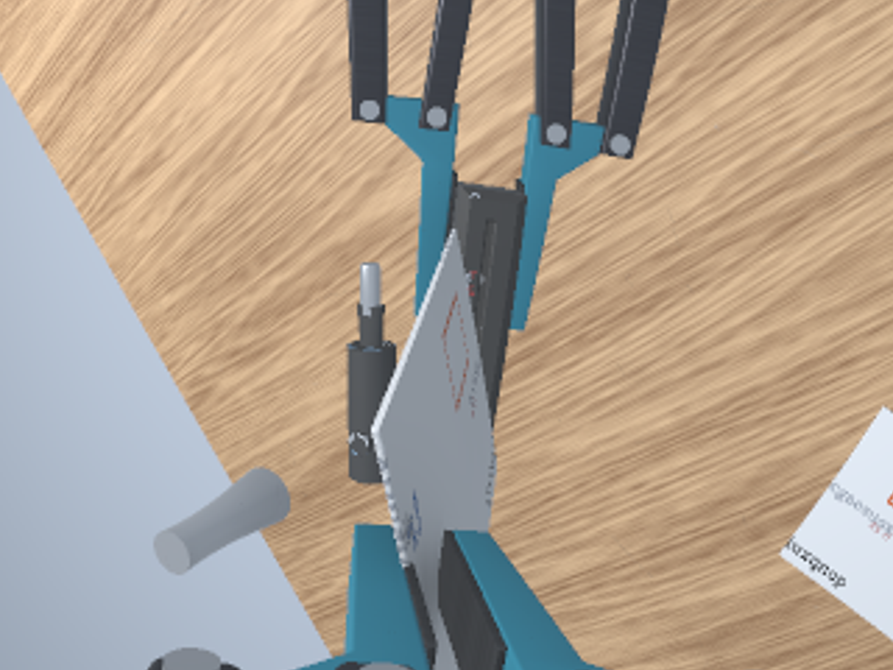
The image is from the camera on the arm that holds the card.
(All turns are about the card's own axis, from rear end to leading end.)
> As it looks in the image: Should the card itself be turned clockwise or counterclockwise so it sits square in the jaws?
Clockwise
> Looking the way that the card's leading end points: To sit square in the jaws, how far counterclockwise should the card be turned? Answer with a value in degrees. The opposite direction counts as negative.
-18.0
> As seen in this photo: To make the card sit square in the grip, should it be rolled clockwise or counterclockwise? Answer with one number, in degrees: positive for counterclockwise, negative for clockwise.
-18.0
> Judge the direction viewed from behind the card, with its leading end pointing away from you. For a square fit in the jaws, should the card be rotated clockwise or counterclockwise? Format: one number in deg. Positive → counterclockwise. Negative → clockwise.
-18.0
